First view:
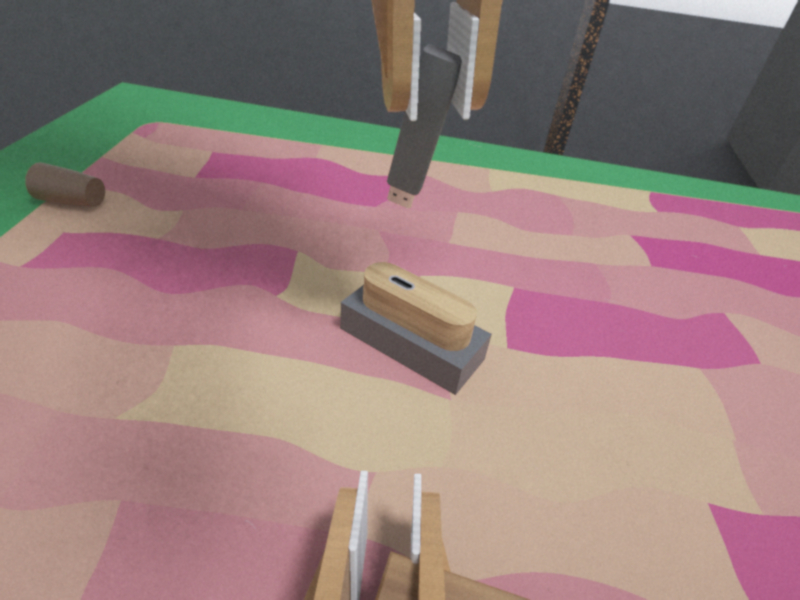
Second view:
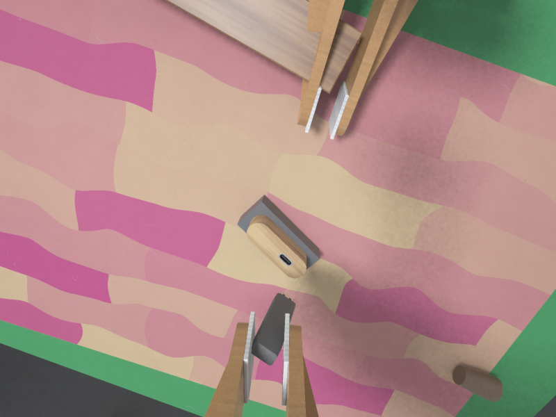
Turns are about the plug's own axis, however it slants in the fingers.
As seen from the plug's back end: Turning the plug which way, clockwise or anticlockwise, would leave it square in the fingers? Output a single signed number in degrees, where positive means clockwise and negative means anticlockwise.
-28
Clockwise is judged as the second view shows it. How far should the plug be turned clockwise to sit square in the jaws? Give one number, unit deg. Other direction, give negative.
-28
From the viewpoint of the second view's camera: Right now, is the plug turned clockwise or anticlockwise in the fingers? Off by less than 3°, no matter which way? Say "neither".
clockwise
